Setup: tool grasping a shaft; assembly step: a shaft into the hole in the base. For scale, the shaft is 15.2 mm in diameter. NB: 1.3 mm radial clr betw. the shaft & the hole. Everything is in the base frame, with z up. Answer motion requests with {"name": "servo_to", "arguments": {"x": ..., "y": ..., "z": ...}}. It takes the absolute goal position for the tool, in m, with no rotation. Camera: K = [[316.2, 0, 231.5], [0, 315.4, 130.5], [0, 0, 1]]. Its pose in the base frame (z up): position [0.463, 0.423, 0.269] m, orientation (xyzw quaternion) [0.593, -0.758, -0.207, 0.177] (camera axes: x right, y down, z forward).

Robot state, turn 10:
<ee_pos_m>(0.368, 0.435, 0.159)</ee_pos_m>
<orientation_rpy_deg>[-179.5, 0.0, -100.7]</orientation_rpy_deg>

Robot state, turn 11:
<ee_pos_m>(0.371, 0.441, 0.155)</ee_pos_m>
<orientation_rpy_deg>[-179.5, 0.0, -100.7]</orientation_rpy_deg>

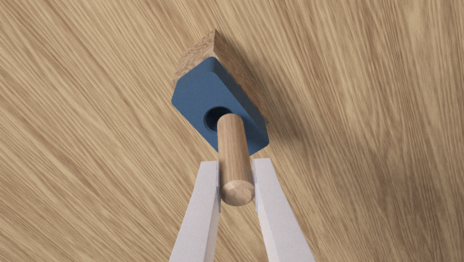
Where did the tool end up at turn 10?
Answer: (0.368, 0.435, 0.159)
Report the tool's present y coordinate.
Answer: 0.441
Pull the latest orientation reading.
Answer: [-179.5, 0.0, -100.7]
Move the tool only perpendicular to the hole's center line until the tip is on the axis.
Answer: {"name": "servo_to", "arguments": {"x": 0.371, "y": 0.447, "z": 0.155}}
